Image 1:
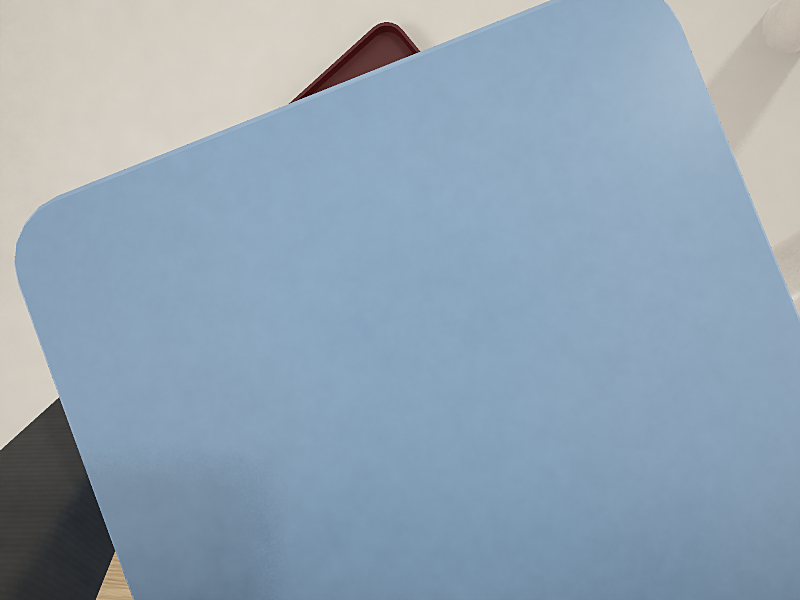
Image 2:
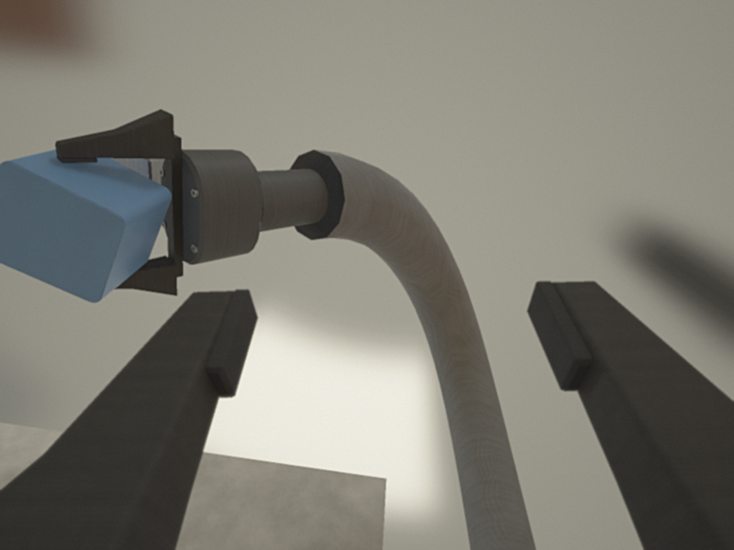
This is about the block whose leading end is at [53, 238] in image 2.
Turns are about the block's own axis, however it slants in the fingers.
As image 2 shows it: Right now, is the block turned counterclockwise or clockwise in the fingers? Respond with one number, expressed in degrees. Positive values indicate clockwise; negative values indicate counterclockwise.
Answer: 19.5
